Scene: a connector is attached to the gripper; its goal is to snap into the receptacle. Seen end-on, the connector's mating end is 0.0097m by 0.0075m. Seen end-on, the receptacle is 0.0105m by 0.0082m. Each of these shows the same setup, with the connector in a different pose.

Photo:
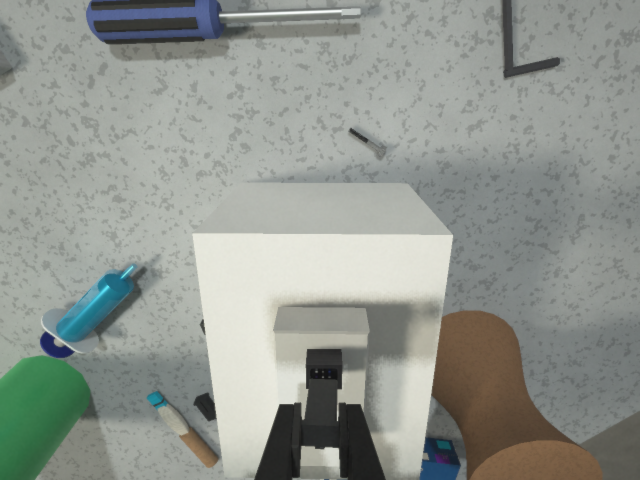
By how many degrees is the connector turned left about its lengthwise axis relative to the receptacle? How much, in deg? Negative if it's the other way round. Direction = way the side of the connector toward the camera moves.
0
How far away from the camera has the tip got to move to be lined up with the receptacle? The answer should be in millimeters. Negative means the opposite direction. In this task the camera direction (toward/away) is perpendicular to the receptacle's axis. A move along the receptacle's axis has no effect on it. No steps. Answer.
5
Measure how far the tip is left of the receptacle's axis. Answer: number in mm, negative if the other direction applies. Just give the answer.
0
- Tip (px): (323, 387)
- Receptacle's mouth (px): (324, 377)

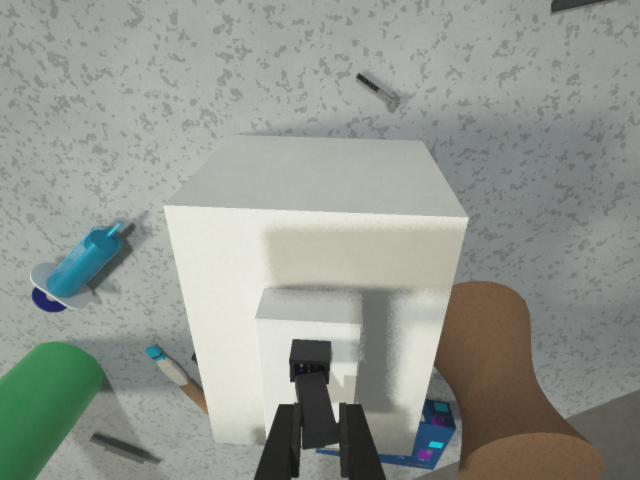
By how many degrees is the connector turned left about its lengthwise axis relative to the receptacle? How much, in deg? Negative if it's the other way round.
-1
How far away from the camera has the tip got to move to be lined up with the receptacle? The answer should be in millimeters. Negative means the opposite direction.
-2
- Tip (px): (309, 379)
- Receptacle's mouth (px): (309, 372)

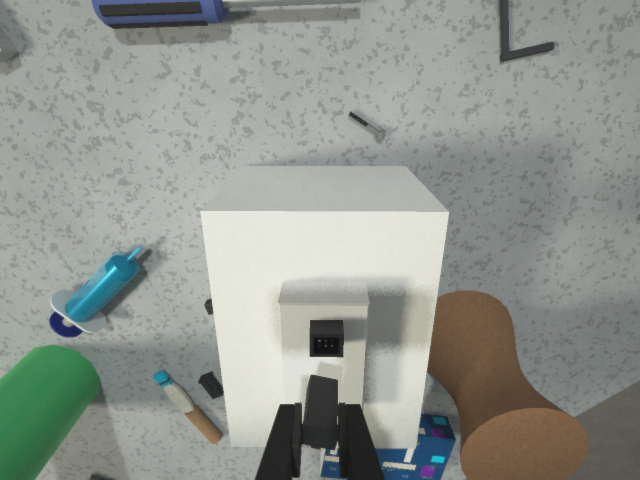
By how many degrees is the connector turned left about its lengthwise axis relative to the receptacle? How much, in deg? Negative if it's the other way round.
-12
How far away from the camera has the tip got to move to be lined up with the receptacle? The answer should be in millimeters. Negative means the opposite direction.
2
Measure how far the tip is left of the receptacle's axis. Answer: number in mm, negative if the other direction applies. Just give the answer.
2
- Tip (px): (322, 384)
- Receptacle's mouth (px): (326, 345)

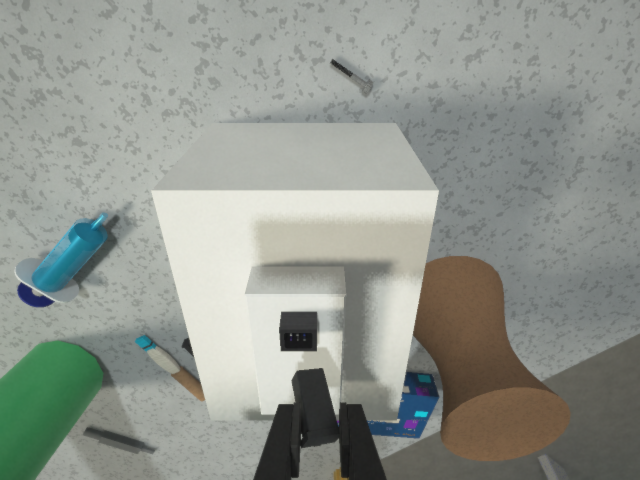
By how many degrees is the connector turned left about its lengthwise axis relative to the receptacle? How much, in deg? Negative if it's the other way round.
-16
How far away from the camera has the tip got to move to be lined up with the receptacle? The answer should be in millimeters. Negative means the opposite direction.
0
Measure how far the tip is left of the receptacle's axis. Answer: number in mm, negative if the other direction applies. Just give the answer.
-4
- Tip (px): (307, 373)
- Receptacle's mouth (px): (298, 340)

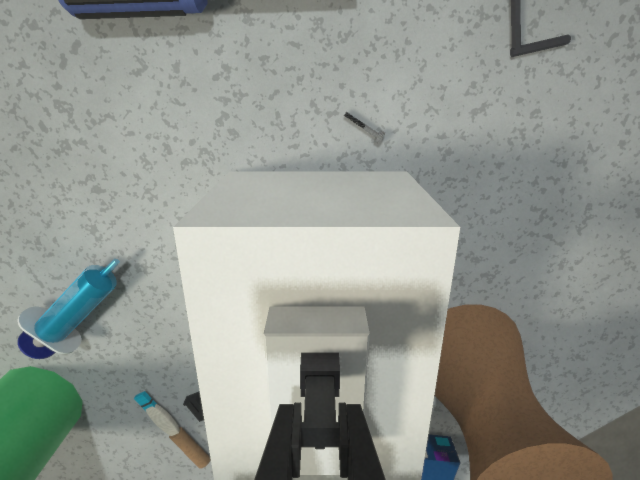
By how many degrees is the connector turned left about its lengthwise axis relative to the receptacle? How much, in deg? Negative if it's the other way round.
0
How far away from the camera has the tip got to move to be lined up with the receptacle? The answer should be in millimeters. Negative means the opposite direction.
0
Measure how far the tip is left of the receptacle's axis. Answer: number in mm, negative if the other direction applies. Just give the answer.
0
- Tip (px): (320, 384)
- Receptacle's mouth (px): (320, 384)

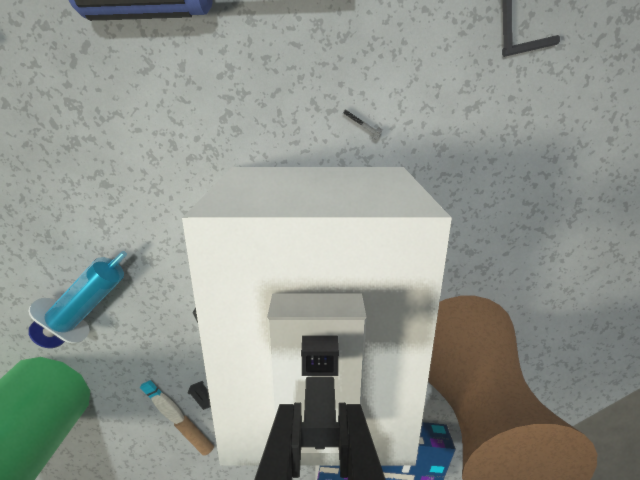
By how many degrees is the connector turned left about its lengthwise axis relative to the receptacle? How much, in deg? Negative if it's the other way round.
0
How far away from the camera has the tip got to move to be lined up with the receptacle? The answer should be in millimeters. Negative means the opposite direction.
0
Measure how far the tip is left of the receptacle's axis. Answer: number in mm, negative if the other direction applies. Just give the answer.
0
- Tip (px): (319, 384)
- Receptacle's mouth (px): (319, 364)

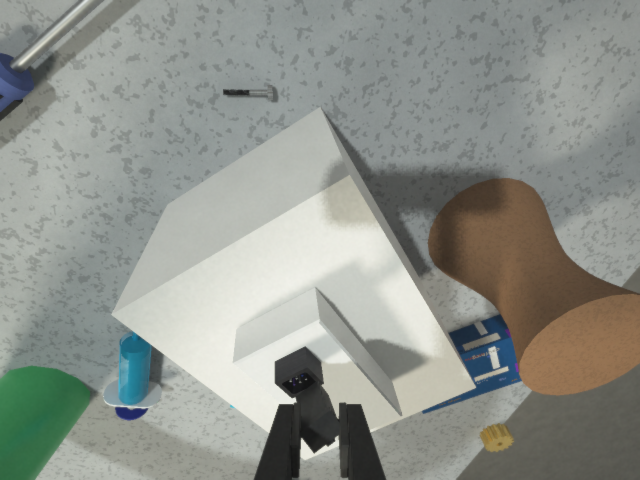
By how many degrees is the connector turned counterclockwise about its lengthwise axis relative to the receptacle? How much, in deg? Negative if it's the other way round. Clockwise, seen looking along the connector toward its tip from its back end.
0
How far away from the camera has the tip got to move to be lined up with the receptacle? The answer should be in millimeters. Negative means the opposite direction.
-1
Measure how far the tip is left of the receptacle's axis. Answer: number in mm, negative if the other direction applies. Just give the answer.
-4
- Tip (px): (312, 396)
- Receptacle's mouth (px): (299, 383)

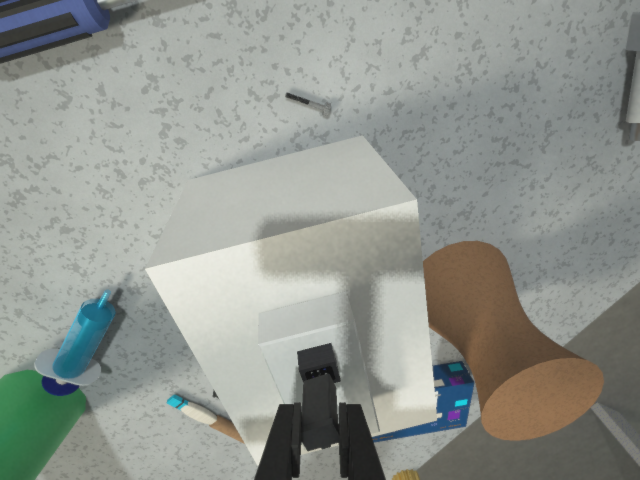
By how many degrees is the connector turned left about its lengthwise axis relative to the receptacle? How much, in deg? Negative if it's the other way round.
9
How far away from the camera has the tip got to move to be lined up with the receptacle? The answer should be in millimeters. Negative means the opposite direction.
7
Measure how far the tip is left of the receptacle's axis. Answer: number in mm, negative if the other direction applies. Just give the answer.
1
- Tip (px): (319, 384)
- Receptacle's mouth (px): (320, 376)
